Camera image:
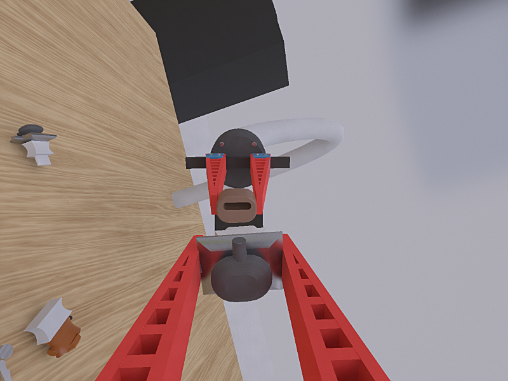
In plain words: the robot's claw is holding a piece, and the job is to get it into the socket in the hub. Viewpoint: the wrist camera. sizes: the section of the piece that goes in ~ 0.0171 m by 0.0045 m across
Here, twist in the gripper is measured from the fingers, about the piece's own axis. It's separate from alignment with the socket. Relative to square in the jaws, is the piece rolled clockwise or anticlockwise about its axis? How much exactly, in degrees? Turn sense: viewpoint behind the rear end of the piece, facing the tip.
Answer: 3° anticlockwise
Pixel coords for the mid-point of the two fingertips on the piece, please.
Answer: (241, 247)
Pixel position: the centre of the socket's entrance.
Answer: (237, 206)
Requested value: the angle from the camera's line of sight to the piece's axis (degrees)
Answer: 27
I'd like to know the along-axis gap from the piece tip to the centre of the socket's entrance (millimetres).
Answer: 30
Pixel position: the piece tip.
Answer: (241, 230)
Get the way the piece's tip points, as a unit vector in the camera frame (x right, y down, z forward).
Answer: [-0.05, -0.32, 0.94]
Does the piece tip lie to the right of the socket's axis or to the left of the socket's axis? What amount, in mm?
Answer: 2 mm right
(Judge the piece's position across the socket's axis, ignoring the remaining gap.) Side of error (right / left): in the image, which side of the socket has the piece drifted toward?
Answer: Right
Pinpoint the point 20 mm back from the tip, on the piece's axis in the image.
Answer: (241, 249)
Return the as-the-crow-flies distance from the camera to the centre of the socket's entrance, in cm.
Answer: 18.1 cm
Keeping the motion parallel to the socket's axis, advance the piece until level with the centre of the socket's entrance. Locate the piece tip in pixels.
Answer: (240, 208)
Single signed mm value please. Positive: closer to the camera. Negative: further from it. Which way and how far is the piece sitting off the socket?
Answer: -1
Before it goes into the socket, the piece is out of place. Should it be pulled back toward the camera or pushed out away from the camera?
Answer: Pulled back
